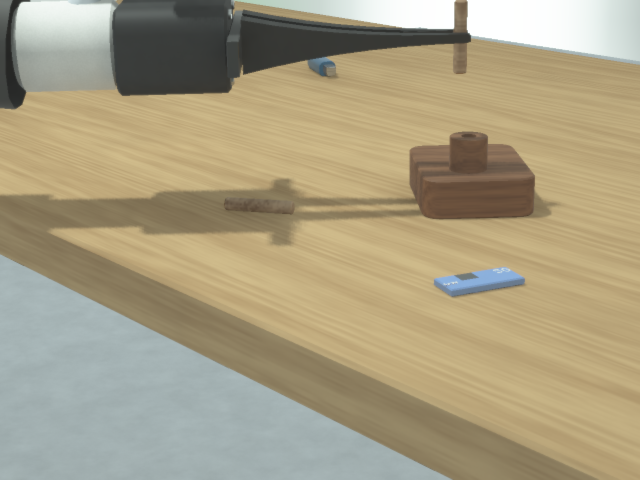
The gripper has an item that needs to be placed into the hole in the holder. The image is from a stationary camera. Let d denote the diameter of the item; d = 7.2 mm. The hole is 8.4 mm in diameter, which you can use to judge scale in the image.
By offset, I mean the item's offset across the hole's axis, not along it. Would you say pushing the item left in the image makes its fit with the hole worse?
Yes
